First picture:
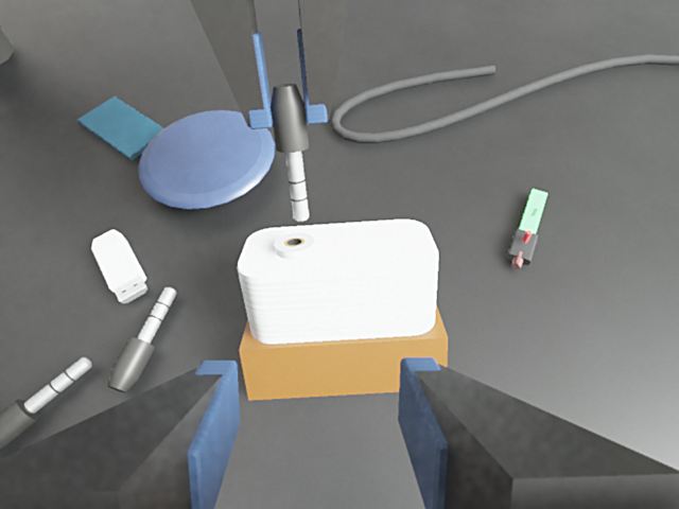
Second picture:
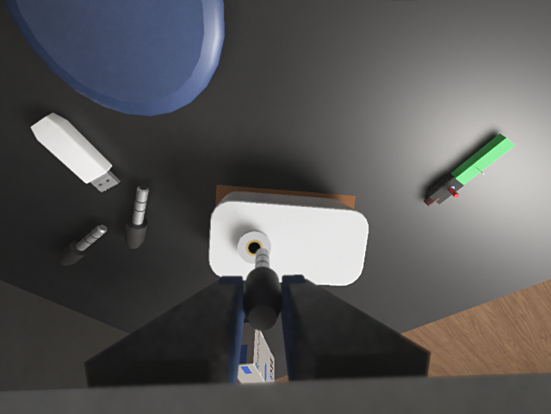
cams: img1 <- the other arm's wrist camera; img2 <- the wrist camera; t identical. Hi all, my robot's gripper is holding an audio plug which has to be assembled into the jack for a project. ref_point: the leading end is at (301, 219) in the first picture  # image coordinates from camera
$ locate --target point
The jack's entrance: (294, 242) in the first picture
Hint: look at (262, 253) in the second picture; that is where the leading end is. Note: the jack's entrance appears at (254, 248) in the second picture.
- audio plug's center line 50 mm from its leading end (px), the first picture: (285, 93)
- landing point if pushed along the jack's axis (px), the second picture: (262, 246)
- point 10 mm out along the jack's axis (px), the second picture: (253, 255)
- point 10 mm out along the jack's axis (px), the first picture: (291, 221)
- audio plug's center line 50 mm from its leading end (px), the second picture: (262, 313)
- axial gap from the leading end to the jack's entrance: 10.2 mm
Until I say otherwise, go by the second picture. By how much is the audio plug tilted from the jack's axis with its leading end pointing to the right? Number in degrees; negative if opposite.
0
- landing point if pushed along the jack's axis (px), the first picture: (304, 240)
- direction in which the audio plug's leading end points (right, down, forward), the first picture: [0.07, 0.87, 0.49]
